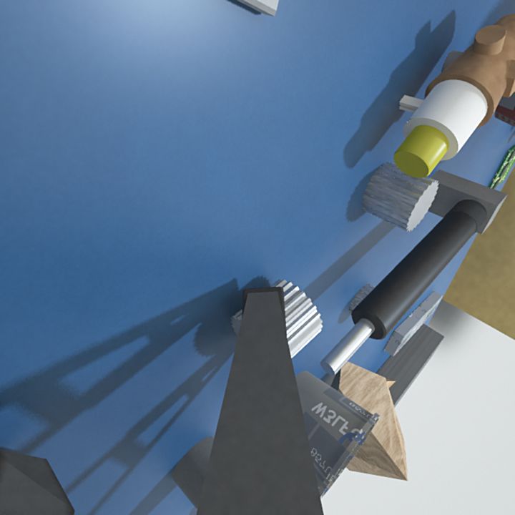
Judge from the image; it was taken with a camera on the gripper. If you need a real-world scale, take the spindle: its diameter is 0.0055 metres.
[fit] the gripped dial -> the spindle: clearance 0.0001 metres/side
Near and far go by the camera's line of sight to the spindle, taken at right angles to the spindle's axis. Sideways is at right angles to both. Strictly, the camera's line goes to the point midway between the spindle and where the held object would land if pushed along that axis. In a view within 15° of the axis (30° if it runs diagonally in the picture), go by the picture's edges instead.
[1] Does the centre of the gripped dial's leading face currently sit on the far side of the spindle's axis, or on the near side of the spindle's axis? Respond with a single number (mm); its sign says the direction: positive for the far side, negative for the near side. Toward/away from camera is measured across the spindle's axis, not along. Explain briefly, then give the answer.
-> Leading end at x=297, y=305, spindle at x=327, y=368
Gap along the axis ≈ 1.3 mm
Pushed straight on, it lands at x=300, y=303
Its miss has a component of 26.0 px to the near side
Scale that way ≈ 1.52 px/mm
Offset = 26.0 / 1.52 = 17.1 mm
So: -17.1

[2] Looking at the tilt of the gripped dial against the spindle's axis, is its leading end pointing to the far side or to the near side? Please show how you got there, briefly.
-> If it were straight, the gripped dial would be seen about 63° from end-on
It's seen about 67° from end-on
Its tail end leans 67 - 63 = 4° to the far side, so its leading end points to the near side
So: Near side

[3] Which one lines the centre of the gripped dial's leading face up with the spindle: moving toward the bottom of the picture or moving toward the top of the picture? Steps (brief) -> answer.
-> Leading end at x=297, y=305, spindle at x=327, y=368
Gap along the axis ≈ 1.3 mm
Pushed straight on, it lands at x=300, y=303
Its miss has a component of 64.8 px toward the top of the picture
Scale that way ≈ 3.62 px/mm
Offset = 64.8 / 3.62 = 17.9 mm
So: Down

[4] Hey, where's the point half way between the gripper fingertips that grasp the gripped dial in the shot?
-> x=267, y=318

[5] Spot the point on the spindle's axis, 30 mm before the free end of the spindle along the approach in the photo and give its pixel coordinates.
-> x=256, y=445
